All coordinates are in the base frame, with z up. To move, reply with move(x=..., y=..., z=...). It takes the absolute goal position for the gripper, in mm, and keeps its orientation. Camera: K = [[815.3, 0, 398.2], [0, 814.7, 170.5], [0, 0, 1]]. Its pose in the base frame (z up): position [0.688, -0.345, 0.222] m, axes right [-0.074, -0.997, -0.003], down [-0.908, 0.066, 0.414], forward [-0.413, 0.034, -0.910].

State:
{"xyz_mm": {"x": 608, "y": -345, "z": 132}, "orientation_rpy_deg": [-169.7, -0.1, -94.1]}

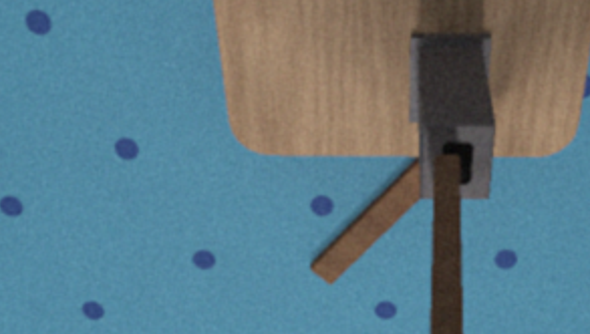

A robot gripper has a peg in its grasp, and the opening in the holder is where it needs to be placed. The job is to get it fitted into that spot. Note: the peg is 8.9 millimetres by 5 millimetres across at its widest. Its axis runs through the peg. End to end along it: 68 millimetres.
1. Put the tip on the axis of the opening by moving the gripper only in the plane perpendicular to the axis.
move(x=610, y=-347, z=132)
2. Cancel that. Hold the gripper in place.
move(x=608, y=-345, z=132)
